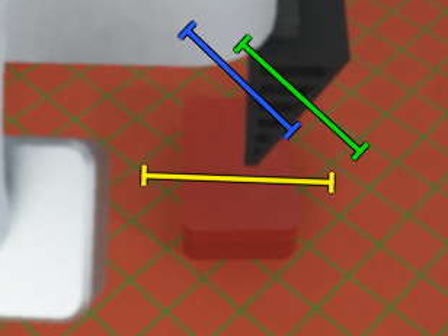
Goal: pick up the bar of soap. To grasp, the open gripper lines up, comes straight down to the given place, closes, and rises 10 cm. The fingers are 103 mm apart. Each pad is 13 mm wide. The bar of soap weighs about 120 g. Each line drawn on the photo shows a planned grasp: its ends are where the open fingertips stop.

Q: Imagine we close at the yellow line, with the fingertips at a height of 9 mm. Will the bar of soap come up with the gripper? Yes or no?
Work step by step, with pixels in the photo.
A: Open fingertips: [144, 175] and [331, 182]
Way in: clear.
The fingers overlap it by 18 mm from their tips.
Width at the pads: 59 mm
Once gripped, the pads press on it head-on.
Weight: about 120 g
Center of mass: [237, 174], 1 mm horizontally from the middle of where it's gripped
The pads can hold that.
Answer: Yes
